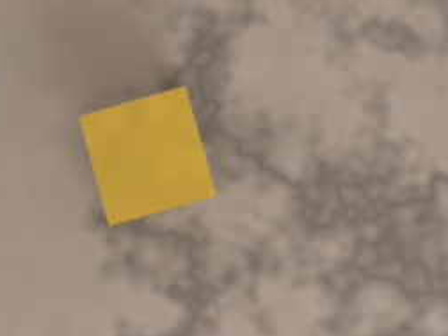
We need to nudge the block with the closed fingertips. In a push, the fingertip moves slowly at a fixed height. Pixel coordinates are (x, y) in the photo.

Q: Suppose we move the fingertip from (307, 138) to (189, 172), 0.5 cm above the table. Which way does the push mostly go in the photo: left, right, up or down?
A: left

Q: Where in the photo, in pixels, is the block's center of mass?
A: (149, 155)

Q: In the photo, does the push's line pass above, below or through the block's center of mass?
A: Below it

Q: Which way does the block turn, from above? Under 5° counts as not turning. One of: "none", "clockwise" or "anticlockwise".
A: clockwise
